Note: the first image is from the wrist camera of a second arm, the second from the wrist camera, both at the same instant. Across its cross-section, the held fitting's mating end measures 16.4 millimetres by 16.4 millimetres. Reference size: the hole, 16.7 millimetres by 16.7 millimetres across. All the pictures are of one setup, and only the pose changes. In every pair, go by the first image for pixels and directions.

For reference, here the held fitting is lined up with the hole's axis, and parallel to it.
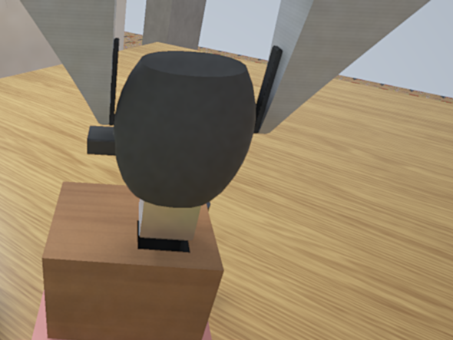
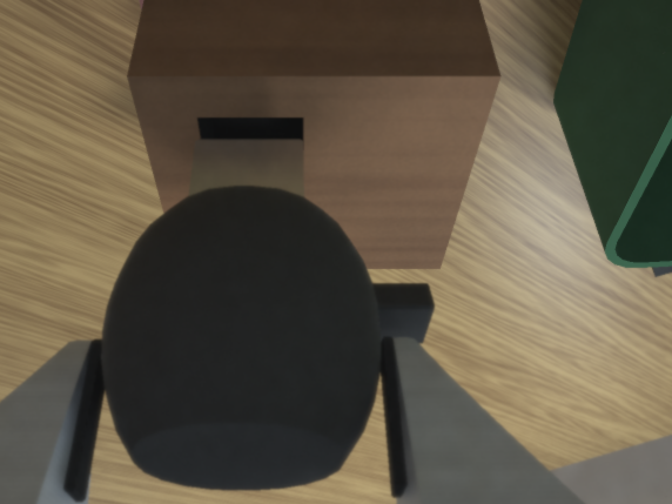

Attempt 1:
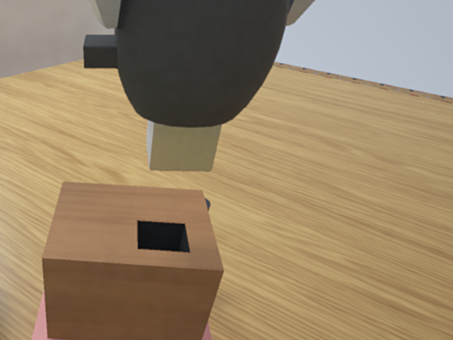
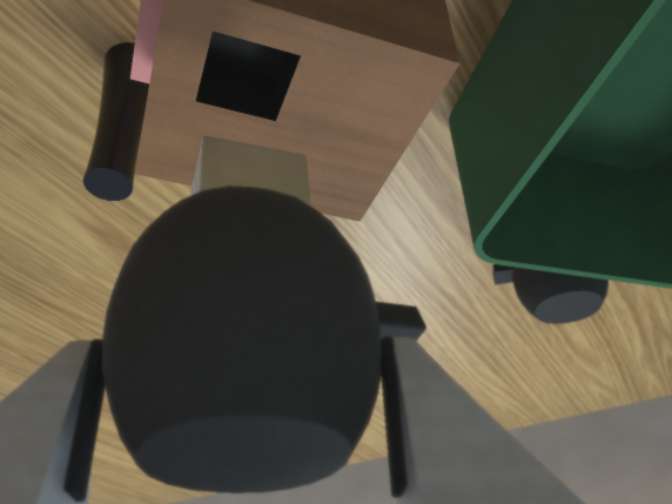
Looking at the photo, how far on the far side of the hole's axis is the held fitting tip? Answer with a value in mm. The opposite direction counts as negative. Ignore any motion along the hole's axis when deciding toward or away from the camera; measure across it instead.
-2.3
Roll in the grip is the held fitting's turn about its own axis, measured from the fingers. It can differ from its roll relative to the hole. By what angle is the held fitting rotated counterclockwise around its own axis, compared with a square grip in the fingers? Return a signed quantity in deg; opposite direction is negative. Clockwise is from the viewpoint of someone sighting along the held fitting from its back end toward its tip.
-16
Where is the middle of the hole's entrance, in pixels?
(162,235)

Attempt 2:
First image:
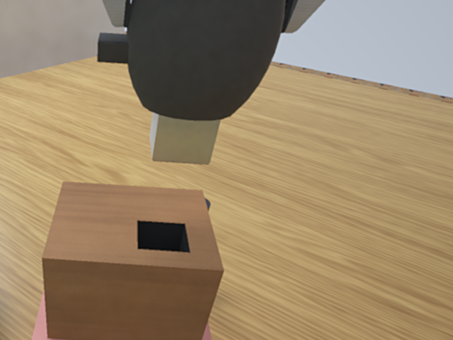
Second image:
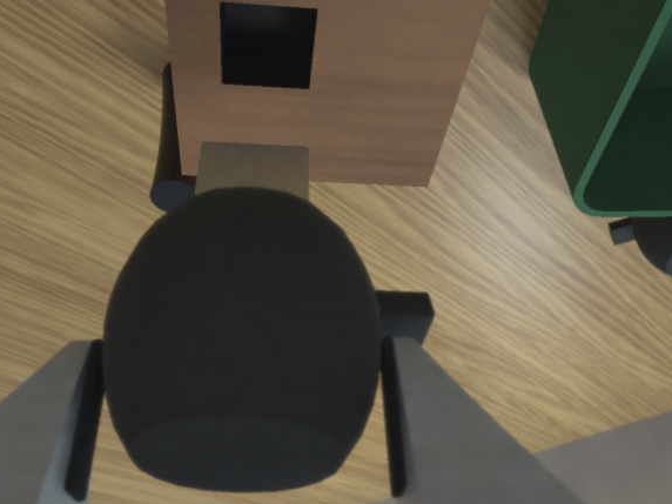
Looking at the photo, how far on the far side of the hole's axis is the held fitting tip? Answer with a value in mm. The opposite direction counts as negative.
+7.2
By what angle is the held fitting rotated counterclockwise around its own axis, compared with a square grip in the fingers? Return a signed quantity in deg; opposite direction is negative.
-4
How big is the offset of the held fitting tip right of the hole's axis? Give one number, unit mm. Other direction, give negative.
+0.1
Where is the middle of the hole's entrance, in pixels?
(162,235)

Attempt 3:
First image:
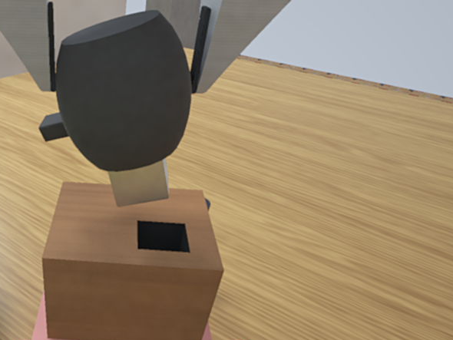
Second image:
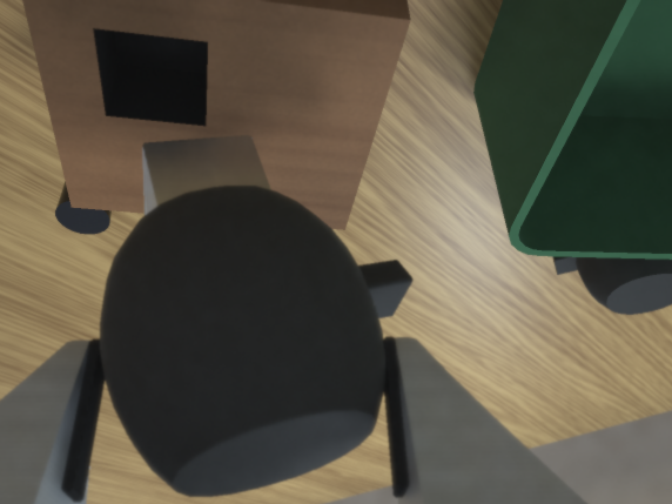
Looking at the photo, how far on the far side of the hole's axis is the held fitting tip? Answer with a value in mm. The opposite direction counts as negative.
+7.1
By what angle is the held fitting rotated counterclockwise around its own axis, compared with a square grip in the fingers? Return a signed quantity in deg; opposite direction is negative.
-11
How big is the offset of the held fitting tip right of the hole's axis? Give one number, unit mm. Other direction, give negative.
-8.3
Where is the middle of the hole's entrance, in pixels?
(162,235)

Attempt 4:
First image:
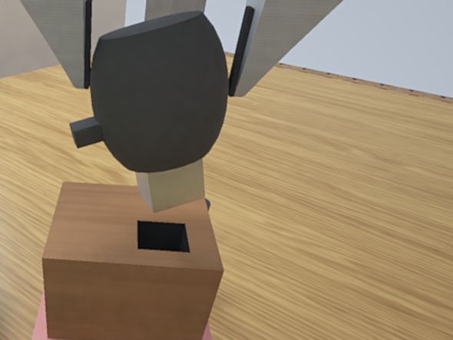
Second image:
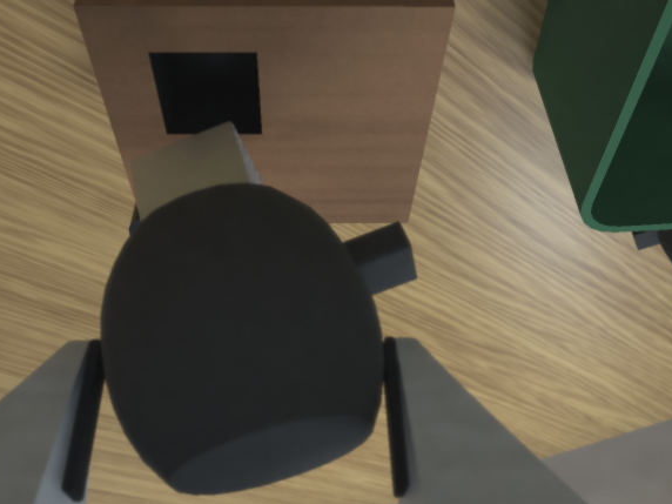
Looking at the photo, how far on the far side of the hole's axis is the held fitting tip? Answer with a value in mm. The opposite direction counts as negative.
+4.8
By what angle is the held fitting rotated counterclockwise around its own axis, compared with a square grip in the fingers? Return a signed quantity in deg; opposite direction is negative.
+15
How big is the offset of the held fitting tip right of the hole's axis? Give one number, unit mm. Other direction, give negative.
+0.3
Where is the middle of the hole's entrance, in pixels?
(162,235)

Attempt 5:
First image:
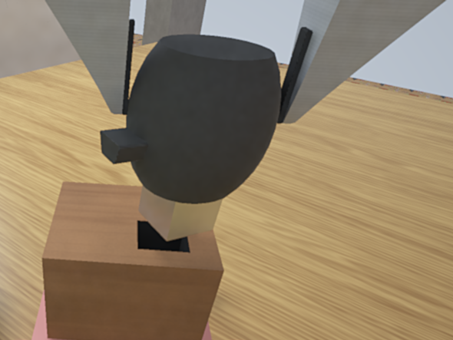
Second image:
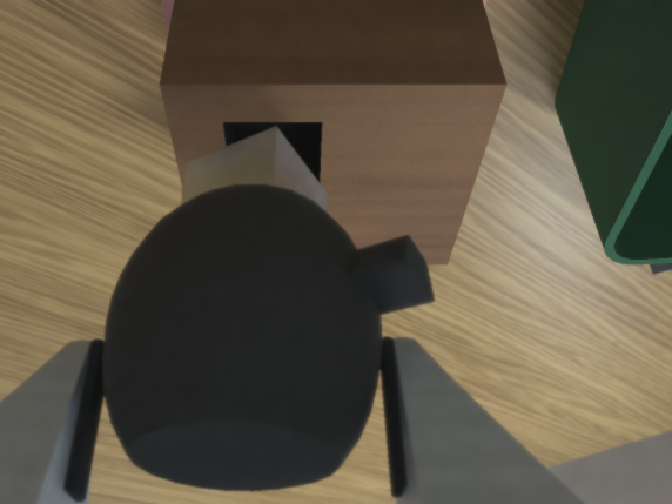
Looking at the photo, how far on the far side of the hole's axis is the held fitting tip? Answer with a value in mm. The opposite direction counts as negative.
-4.9
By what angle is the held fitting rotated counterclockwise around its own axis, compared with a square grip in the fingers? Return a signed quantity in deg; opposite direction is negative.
+29
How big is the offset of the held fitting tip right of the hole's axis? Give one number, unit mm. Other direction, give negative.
+2.9
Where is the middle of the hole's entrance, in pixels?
(162,235)
